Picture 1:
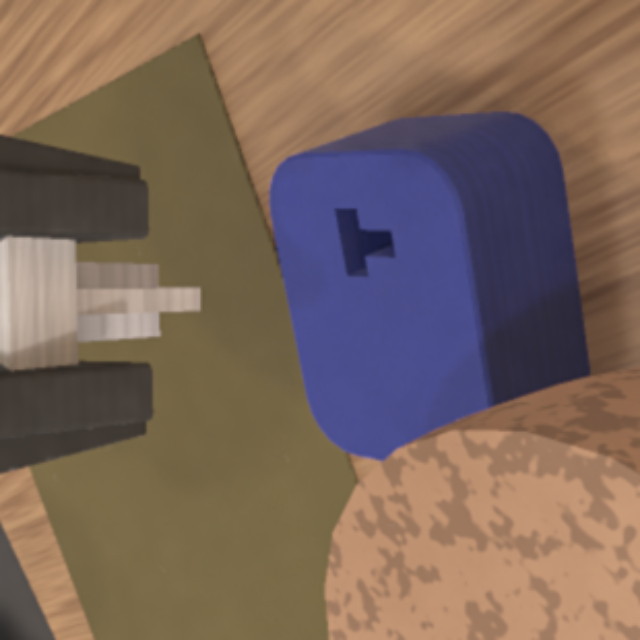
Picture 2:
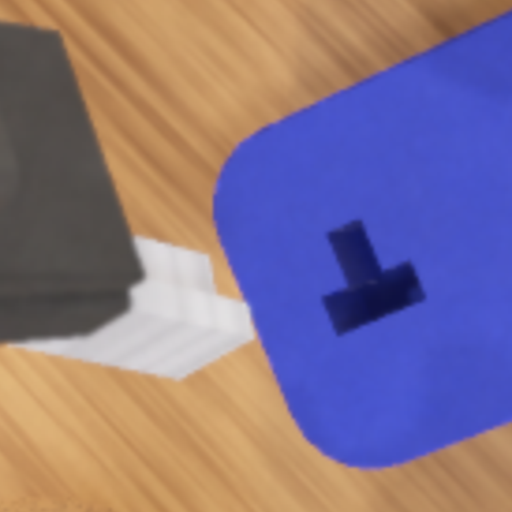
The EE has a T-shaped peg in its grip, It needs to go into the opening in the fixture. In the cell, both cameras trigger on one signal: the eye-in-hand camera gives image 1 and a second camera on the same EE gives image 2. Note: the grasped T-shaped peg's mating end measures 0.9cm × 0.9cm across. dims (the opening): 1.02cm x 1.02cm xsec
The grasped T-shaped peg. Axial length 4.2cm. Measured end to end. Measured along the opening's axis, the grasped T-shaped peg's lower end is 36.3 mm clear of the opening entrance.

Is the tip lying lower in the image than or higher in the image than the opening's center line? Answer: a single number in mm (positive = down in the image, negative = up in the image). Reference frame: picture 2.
0.4
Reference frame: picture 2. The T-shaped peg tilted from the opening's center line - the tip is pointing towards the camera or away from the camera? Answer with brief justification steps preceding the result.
Tip at (206, 310)
10 mm back along its center line: (118, 288)
If it were straight, that would be at (161, 319)
The difference has a component of 42.2 px away from the camera
At about 11.58 px/mm, that's 42.2 / 11.58 = 3.6 mm
Its rear end leans asin(3.6 / 10) = 21° that way, so its tip points towards the camera
=> towards
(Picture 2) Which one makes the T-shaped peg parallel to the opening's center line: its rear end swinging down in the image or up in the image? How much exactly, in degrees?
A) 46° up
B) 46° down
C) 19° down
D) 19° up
C
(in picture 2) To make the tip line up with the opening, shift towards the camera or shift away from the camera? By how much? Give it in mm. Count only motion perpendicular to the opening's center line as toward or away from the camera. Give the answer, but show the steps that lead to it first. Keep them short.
Picture 2: tip at (206, 310), opening at (362, 271)
Picture 1: tip at (168, 300), opening at (366, 243)
Let g be the gap along the axis, d the offset away from picture 2's camera, and s the offset downward in picture 2
s ≈ 0.4 mm
In picture 2 it looks 13.4 mm out along the axis: 0.28 g + 0.96 d = 13.4
In picture 1 it looks 25.2 mm out along the axis: 0.72 g - 0.33 d + 0.61 s = 25.2
Solving: g = 36.2 mm, d = 3.4 mm
=> towards, 3.4 mm
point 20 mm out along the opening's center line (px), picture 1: (265, 286)
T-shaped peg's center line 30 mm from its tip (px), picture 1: (25, 303)
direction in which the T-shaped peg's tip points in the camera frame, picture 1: [0.47, -0.03, 0.88]
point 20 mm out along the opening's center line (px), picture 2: (302, 284)
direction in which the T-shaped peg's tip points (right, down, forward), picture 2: [0.72, 0.18, 0.67]
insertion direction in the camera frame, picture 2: [0.37, -0.06, 0.93]
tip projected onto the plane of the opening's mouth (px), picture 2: (331, 282)
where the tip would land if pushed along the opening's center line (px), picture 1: (363, 219)
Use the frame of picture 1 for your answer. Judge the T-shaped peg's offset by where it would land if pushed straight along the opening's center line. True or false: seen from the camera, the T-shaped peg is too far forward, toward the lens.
True
